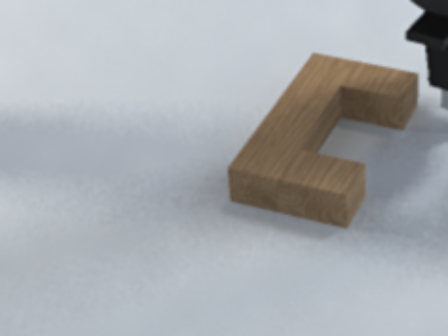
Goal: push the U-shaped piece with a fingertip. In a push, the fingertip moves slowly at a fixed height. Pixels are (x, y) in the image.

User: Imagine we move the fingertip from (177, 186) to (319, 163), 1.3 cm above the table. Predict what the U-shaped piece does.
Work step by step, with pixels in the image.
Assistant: In the image, it goes mostly right.
The center of mass is at (318, 132).
The push's line passes below the center of mass.
Pushing right, below the center of mass, turns it counterclockwise.
Answer: It slides, and turns counterclockwise by about 35° (seen from above).
